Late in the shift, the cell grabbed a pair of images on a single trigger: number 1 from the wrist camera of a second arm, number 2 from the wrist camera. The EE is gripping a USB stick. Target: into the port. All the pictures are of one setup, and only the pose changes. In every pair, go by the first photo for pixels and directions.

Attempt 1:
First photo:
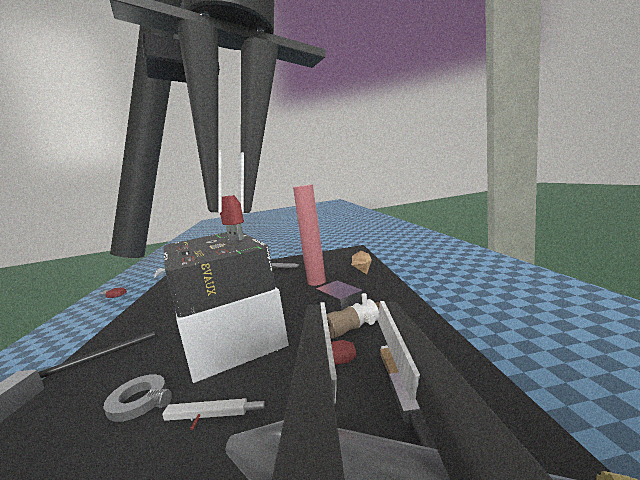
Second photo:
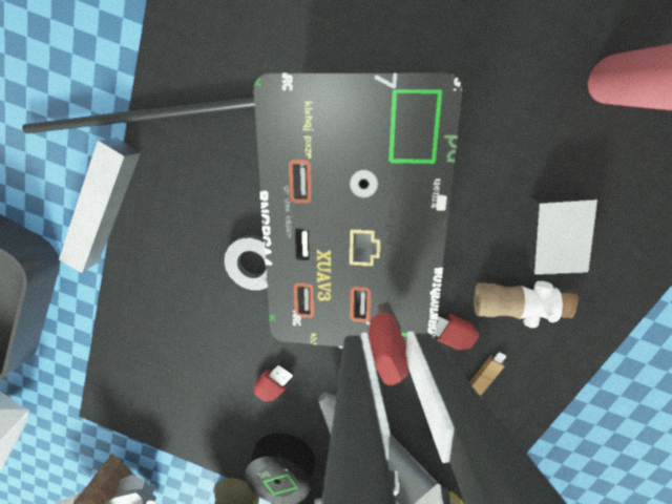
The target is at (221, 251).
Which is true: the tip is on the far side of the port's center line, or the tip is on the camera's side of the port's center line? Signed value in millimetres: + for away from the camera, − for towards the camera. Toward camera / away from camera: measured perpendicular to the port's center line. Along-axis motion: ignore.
1.2

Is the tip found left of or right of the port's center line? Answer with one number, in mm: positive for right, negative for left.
11.4

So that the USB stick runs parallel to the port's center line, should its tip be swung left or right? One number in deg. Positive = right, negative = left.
0

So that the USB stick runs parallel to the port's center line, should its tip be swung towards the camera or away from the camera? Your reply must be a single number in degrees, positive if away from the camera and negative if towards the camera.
0

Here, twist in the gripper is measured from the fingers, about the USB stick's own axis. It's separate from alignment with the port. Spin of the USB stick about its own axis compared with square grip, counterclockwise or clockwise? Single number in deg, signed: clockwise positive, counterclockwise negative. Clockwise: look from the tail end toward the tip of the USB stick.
-26
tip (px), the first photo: (236, 239)
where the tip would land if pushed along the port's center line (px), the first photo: (238, 247)

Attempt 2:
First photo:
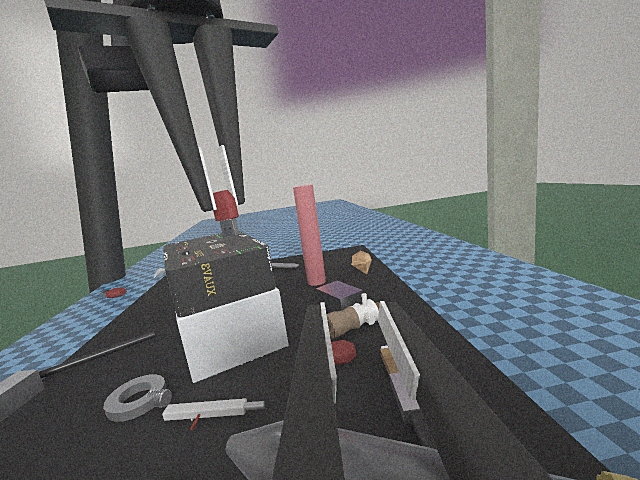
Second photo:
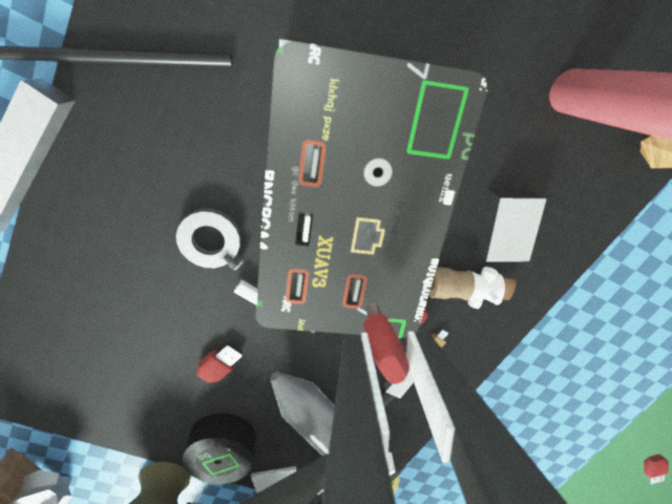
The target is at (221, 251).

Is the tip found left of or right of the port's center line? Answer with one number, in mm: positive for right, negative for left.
8.6

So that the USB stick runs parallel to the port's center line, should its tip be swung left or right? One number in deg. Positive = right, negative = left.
-2

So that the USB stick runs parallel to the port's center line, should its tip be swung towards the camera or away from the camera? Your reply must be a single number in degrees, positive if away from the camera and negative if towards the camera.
4

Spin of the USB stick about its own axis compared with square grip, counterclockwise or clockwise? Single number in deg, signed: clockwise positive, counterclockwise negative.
-28
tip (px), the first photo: (231, 236)
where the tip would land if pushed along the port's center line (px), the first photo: (234, 249)

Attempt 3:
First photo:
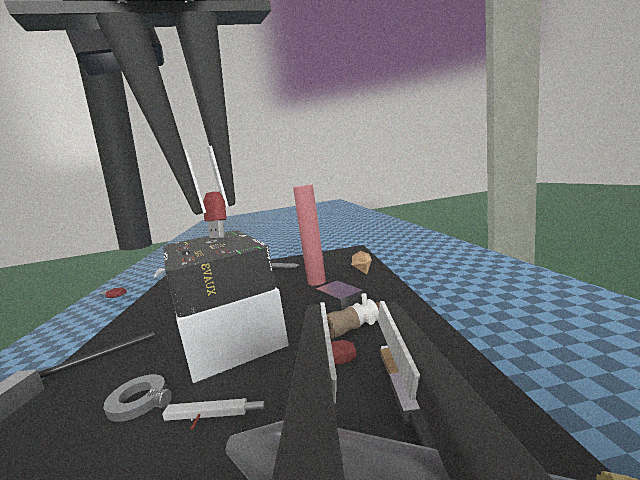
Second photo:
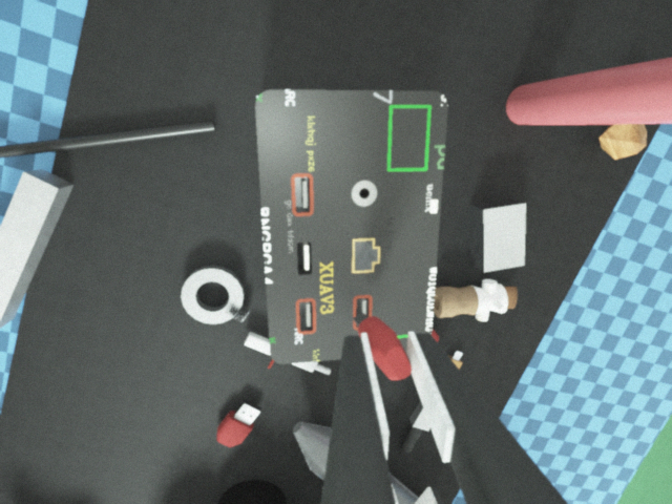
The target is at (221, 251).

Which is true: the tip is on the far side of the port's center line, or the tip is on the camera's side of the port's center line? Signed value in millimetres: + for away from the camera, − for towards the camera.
-1.3

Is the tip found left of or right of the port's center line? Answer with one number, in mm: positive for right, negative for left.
-1.2

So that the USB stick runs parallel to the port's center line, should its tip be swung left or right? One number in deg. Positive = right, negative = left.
6

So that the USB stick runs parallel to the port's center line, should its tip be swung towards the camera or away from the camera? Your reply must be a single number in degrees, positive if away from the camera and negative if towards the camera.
8

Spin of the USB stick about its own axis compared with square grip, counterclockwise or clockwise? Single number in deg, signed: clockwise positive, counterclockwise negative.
-27
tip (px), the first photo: (217, 238)
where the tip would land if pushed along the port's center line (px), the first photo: (220, 252)

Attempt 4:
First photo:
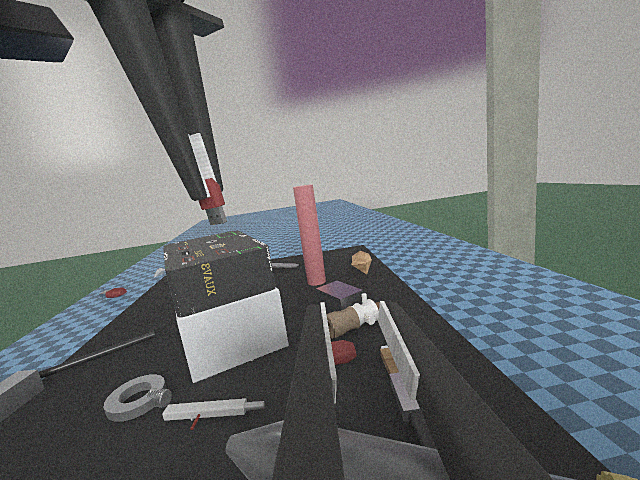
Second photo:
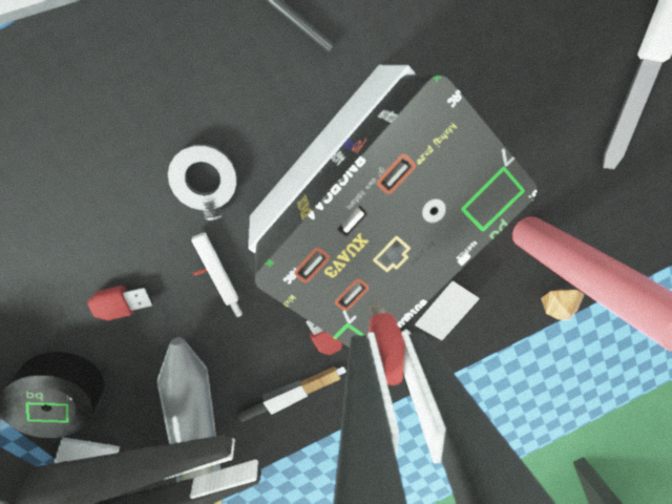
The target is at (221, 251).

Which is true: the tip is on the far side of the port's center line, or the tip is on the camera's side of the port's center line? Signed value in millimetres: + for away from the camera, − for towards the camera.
4.5

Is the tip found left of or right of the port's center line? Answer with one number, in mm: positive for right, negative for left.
1.9

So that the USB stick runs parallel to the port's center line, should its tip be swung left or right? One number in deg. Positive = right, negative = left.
-6

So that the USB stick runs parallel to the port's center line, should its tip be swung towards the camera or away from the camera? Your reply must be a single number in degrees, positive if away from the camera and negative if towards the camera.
-1

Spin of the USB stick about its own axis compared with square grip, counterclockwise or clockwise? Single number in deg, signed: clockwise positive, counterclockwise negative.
0
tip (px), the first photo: (218, 223)
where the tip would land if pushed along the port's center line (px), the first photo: (224, 249)

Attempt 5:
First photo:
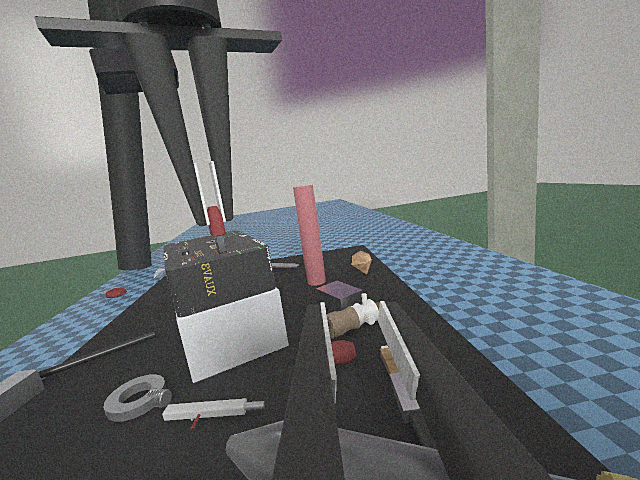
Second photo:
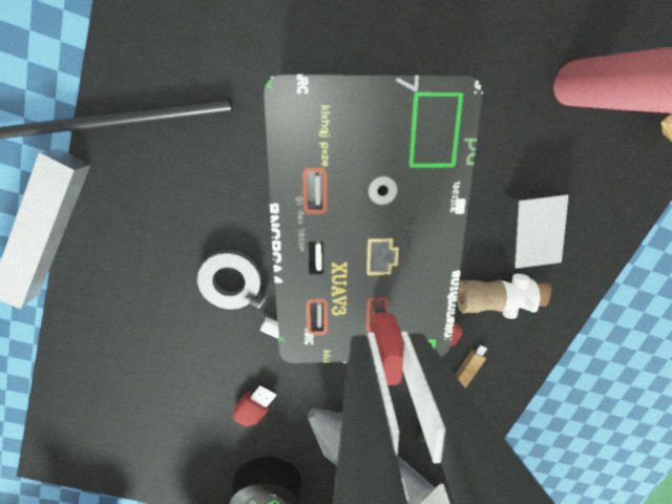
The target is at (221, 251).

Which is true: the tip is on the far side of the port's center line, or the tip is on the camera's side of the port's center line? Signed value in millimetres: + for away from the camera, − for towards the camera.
0.0

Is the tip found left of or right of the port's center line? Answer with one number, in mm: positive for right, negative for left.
0.0

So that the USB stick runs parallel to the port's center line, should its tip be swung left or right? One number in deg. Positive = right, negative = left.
0

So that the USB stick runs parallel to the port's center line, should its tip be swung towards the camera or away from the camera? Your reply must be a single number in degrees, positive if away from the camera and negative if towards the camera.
0

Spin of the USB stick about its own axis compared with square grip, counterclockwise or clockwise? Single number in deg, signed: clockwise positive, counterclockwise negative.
0
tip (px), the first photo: (221, 250)
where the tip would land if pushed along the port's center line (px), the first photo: (221, 251)
